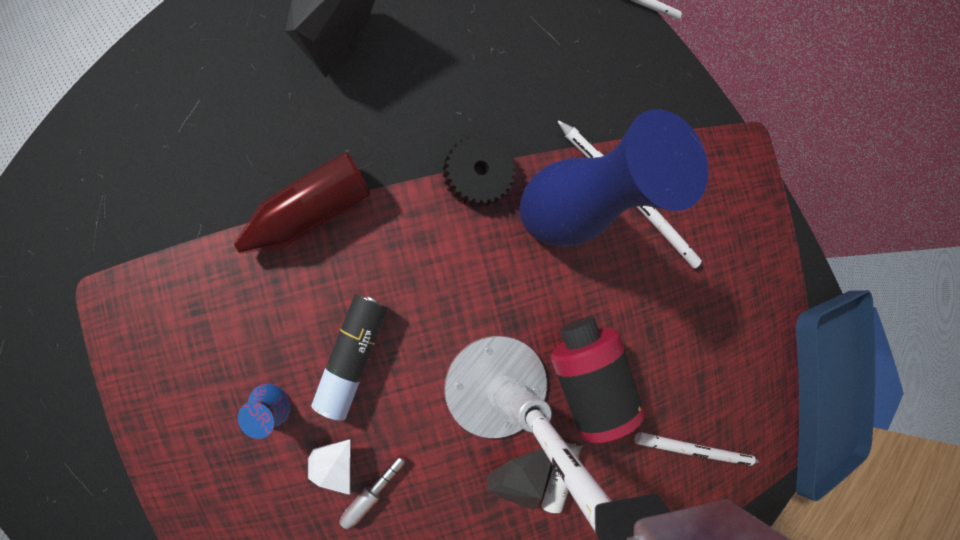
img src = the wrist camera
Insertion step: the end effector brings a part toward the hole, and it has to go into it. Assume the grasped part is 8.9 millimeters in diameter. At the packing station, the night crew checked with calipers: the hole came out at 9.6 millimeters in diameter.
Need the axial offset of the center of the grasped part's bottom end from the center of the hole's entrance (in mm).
0.7 mm

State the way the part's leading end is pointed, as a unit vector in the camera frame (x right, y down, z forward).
[-0.08, 0.03, 1.00]

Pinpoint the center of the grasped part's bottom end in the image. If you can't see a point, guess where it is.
[534, 418]

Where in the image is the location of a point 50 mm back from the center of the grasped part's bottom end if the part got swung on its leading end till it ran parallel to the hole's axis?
[577, 450]

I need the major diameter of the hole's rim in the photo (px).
19 px

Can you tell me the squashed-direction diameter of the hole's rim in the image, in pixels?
17 px

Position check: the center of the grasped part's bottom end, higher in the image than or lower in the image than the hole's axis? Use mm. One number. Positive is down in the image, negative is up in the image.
0.7

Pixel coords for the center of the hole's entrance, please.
[535, 416]

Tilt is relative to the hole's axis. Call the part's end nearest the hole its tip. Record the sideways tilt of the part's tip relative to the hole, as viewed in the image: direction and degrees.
Right, 9°

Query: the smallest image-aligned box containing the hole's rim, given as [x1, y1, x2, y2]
[526, 407, 544, 425]
